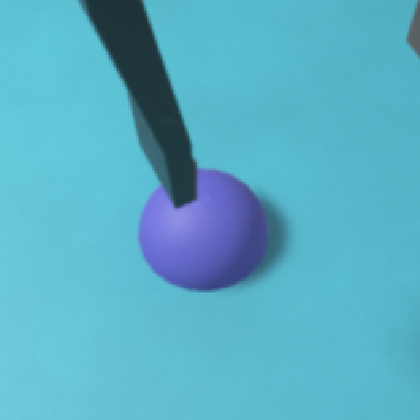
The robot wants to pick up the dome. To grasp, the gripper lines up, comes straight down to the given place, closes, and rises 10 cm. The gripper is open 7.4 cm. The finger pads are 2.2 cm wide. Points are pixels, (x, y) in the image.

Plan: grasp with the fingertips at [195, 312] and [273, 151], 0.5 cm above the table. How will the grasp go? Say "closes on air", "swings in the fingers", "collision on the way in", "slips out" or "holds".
holds
